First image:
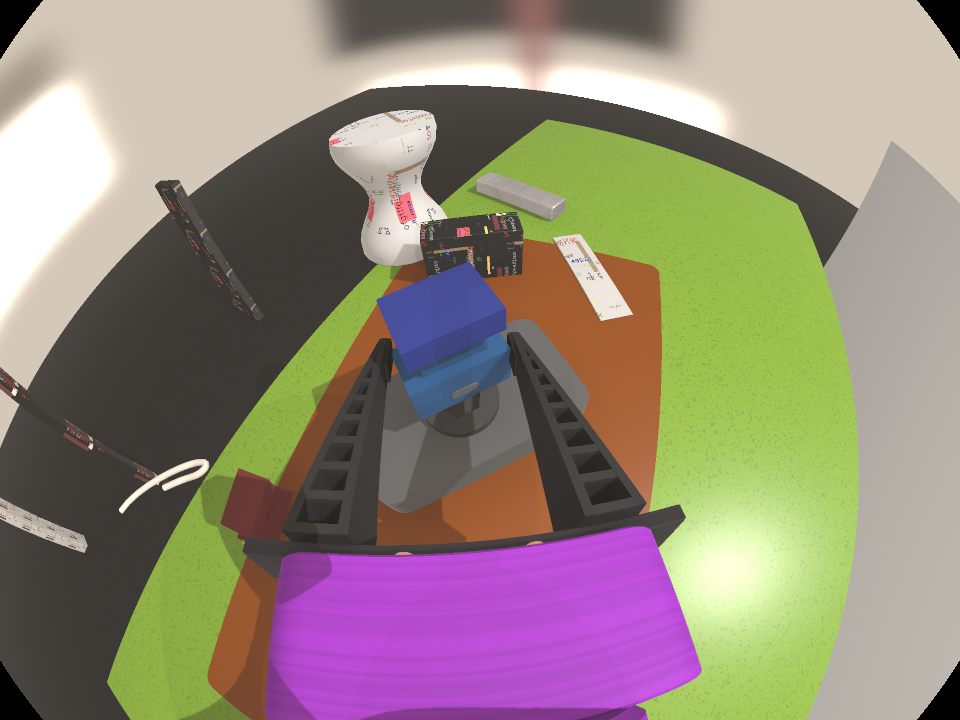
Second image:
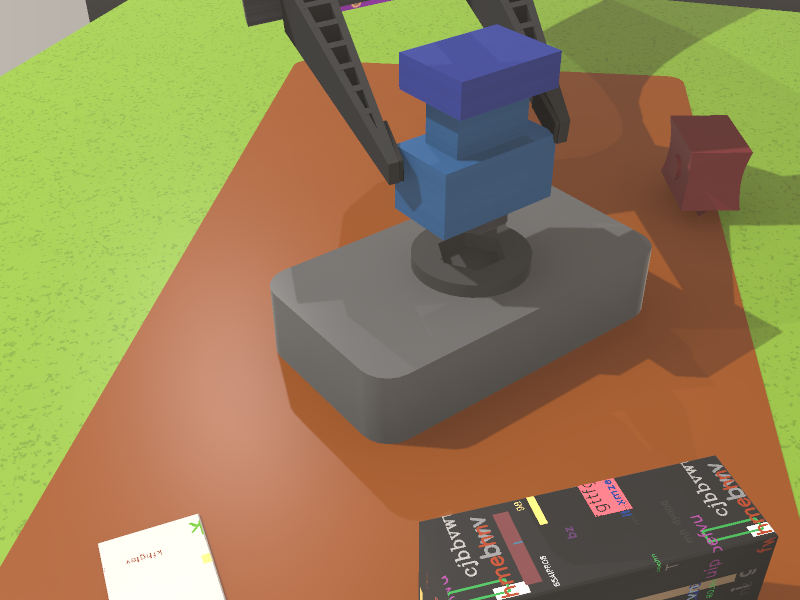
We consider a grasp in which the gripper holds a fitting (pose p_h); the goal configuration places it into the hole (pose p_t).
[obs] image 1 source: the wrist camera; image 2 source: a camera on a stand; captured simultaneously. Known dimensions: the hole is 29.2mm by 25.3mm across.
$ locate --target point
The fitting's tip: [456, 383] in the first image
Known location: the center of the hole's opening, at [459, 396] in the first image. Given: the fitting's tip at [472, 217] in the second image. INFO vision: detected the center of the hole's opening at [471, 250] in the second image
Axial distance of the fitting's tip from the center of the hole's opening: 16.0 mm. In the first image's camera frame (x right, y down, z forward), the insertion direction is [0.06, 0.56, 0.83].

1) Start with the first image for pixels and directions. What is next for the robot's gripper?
It's lined up and straight, so push it straight in.
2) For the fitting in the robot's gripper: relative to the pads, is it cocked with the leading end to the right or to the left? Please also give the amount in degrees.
7 deg right
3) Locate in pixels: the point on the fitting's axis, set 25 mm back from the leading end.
[450, 360]
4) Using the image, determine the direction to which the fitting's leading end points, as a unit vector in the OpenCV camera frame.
[0.06, 0.55, 0.83]
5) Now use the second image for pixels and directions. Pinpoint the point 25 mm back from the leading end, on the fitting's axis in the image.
[475, 161]
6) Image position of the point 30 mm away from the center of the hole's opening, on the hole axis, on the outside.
[474, 186]
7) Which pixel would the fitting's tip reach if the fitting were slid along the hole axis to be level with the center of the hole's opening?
[471, 250]
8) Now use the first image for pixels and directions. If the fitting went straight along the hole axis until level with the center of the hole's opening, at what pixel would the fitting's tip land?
[459, 396]
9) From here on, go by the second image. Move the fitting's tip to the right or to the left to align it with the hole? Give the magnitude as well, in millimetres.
0 mm
